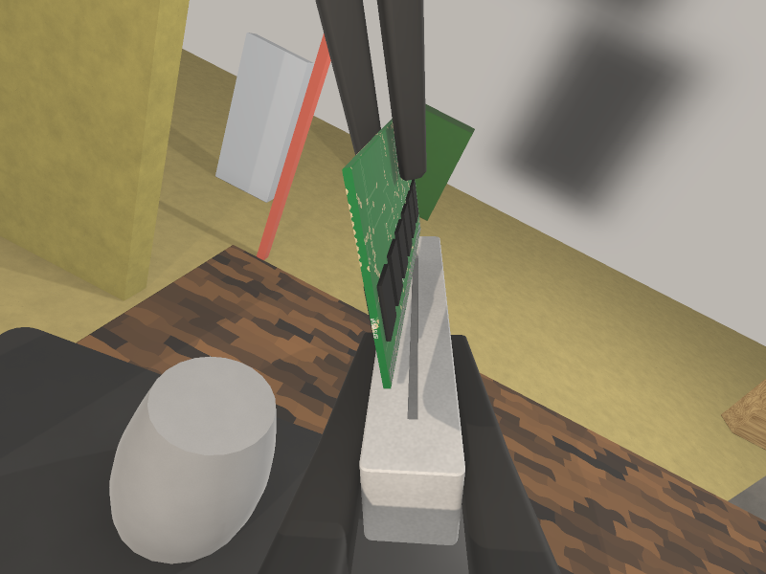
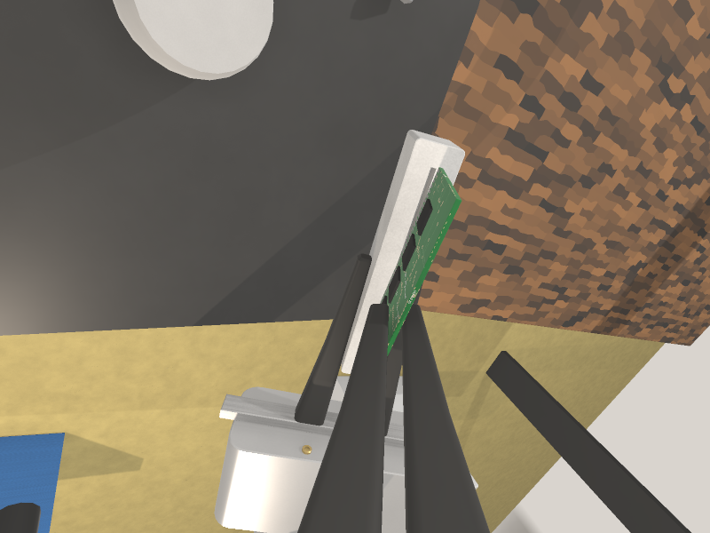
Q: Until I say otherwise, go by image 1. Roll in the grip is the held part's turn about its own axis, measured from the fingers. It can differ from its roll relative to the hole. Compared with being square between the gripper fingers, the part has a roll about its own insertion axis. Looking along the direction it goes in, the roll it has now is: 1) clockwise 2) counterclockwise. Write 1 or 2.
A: 1
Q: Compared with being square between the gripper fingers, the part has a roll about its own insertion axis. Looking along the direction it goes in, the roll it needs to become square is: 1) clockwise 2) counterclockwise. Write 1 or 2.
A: 2
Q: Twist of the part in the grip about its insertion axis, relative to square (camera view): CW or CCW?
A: CW
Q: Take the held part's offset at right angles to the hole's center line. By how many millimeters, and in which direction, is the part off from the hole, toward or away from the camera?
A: 2.1 mm away from the camera
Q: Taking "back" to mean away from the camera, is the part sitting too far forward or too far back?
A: too far back
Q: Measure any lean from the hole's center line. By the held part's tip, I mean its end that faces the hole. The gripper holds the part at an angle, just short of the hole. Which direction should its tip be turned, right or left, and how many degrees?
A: Left, 7 degrees
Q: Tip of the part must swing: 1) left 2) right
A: 1
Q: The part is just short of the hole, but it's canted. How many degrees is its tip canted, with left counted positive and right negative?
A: -7°
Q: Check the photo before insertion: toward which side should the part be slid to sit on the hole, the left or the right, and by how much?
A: The right, 2.1 mm
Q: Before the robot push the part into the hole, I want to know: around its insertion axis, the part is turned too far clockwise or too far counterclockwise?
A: Too far clockwise
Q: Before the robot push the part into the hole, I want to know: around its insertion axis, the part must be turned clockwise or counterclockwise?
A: Counterclockwise
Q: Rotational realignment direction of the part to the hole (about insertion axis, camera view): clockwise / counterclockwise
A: counterclockwise
